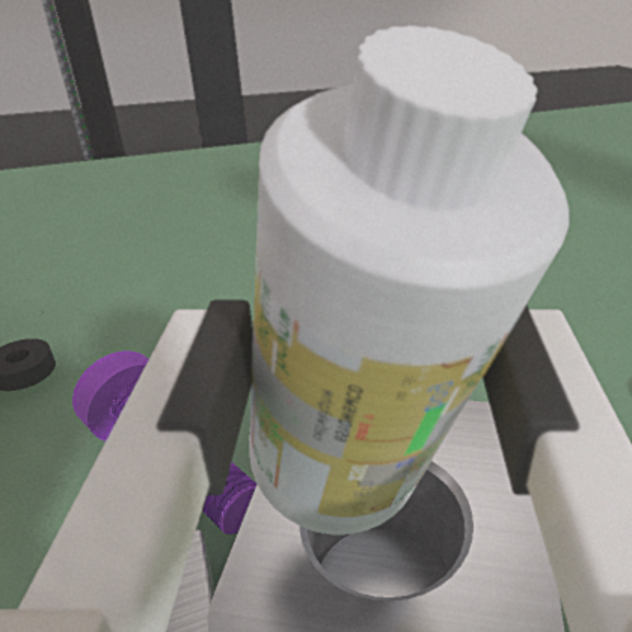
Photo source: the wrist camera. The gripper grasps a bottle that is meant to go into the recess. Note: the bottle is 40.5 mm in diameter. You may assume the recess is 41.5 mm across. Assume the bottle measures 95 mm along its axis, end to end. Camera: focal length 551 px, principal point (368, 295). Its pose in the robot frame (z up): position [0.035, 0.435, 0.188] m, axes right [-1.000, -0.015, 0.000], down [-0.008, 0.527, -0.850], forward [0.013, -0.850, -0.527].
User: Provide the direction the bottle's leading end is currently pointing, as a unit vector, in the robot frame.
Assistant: [0.18, -0.28, -0.94]
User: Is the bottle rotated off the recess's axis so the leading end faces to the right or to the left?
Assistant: Left
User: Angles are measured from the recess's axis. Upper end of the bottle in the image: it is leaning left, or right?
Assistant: right
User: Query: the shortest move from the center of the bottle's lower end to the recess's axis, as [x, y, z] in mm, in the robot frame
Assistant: [-12.4, -0.5, 0.0]
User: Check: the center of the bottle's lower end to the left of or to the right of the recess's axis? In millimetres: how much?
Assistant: Left, 12 mm
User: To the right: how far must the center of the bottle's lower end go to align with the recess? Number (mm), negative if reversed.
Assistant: 12
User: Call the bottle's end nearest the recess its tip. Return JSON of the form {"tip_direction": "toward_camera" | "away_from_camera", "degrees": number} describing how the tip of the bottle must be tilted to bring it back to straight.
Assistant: {"tip_direction": "toward_camera", "degrees": 17}
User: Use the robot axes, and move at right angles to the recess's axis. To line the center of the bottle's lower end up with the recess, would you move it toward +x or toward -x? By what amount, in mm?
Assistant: -x, 12 mm
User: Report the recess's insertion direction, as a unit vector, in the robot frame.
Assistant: [0.00, 0.00, -1.00]
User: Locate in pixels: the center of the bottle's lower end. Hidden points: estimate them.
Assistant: (335, 449)
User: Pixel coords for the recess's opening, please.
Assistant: (386, 514)
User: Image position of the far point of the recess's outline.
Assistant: (382, 453)
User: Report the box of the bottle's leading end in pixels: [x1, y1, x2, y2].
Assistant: [258, 384, 410, 527]
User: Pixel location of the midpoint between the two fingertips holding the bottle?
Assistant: (368, 332)
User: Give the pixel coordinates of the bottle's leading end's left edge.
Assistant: (258, 444)
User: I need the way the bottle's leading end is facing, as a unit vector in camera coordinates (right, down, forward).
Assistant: [-0.17, 0.65, 0.74]
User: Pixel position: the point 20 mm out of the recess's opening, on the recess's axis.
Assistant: (387, 462)
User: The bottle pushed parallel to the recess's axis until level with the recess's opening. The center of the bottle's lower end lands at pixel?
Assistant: (338, 515)
